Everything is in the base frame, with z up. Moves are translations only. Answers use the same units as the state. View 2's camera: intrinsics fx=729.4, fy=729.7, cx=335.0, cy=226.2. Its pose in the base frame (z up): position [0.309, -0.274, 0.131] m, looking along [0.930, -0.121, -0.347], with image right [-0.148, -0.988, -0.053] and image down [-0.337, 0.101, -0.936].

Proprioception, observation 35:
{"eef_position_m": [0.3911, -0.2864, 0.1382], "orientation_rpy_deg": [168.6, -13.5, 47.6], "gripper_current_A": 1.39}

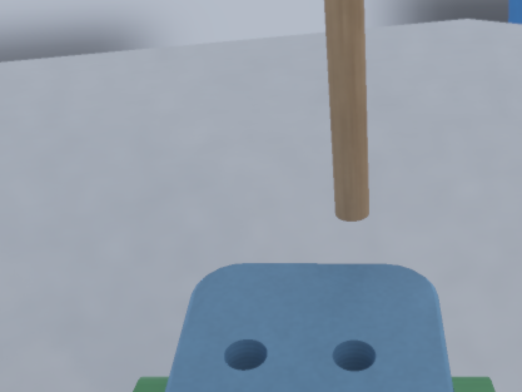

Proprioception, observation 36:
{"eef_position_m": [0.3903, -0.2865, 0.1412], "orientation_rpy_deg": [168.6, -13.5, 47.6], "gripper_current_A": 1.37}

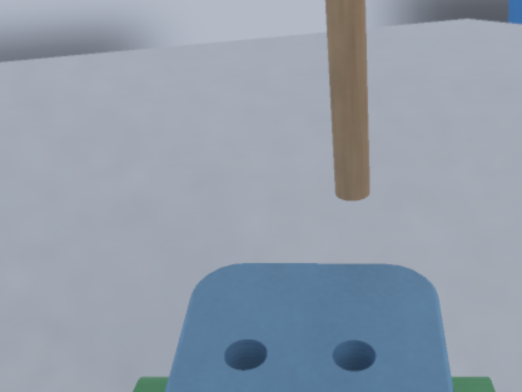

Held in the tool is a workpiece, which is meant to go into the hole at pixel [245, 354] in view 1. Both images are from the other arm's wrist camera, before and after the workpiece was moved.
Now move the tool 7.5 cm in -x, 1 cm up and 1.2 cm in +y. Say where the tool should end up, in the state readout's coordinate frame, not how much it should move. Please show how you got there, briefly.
Now at [0.3903, -0.2865, 0.1412]
Move by [-0.0750, 0.0120, 0.0100]
x: 0.3903 - 0.0750 = 0.3153
y: -0.2865 + 0.0120 = -0.2745
z: 0.1412 + 0.0100 = 0.1512
So: [0.3153, -0.2745, 0.1512]
